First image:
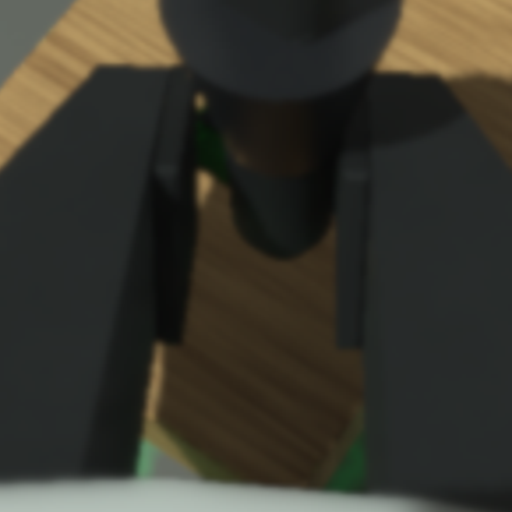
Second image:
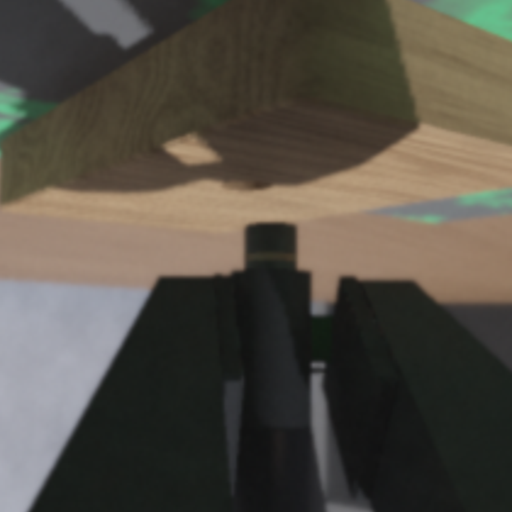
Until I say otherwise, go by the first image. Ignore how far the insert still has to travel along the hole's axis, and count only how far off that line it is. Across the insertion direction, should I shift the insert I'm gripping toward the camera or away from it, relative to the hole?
I should shift it away from the camera.

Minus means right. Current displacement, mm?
1.8 mm

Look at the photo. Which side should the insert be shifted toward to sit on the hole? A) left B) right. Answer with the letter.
B
